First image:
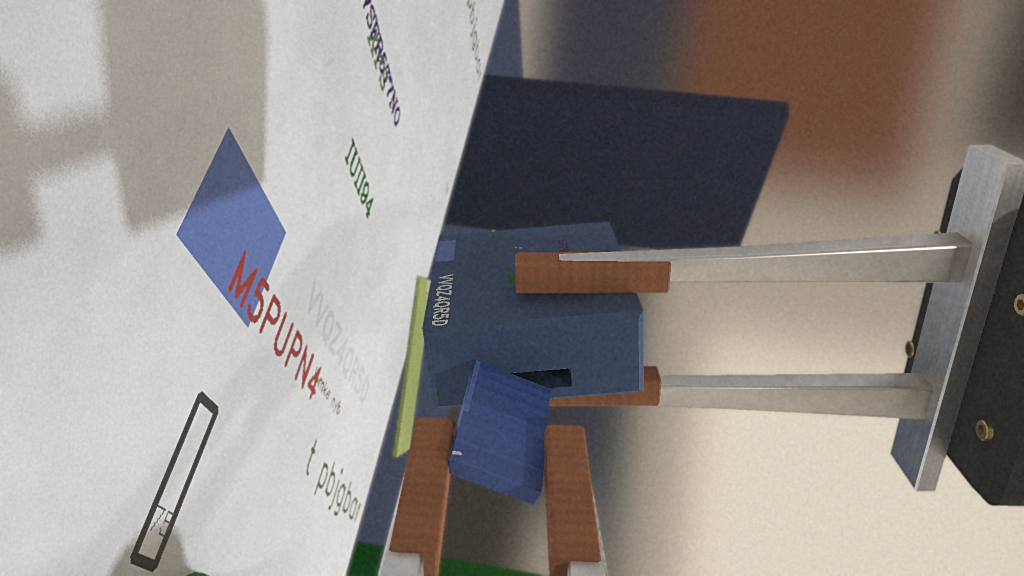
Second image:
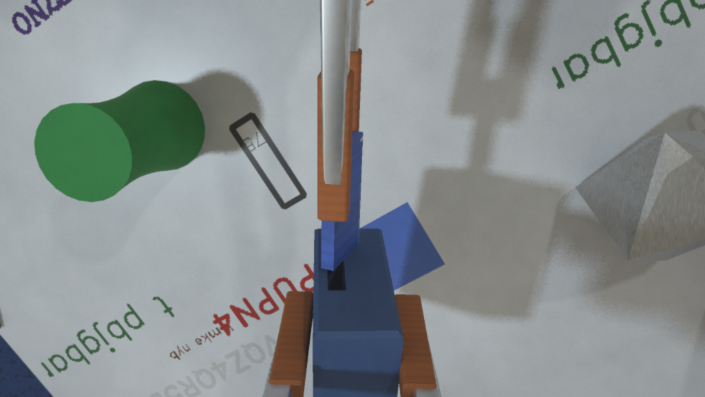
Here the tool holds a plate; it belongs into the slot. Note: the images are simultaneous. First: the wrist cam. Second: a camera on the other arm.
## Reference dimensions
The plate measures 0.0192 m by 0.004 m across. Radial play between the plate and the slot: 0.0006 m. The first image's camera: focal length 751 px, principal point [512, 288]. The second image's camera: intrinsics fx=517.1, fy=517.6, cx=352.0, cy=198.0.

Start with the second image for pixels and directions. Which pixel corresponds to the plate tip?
[340, 255]
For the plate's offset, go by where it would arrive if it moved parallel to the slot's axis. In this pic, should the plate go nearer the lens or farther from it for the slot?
Nearer
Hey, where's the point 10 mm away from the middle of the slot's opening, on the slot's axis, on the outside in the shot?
[336, 239]
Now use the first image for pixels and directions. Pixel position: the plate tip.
[510, 380]
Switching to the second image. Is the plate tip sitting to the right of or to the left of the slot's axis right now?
right
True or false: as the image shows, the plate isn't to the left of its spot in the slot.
True
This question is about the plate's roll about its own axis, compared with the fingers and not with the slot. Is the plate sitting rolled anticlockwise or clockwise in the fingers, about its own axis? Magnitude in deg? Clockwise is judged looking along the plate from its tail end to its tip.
clockwise, 18°
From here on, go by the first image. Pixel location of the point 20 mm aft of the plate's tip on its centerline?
[501, 431]
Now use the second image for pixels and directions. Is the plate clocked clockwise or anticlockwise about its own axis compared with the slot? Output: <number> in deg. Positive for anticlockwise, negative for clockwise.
-26
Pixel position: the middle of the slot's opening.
[336, 268]
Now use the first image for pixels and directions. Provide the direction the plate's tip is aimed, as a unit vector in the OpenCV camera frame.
[0.09, -0.44, 0.89]
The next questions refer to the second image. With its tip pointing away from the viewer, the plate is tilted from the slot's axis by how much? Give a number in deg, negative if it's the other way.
-6
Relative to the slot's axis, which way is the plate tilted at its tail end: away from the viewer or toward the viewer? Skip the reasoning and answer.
away
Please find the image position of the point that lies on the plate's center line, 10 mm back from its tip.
[341, 225]
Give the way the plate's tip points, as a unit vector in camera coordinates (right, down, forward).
[-0.03, 0.93, 0.37]
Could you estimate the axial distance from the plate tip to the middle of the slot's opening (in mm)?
1.5 mm
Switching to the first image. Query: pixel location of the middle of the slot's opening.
[529, 381]
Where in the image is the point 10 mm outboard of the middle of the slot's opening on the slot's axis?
[531, 404]
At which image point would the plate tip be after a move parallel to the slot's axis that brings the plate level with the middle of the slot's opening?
[510, 377]
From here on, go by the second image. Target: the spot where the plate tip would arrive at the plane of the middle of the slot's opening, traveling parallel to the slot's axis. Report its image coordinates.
[340, 259]
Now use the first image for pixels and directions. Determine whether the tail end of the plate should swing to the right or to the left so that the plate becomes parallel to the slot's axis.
right
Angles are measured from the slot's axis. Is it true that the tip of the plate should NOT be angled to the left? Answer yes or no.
no
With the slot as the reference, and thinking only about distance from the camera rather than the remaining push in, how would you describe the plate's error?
Closer to the camera than the target
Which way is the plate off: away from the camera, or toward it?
toward
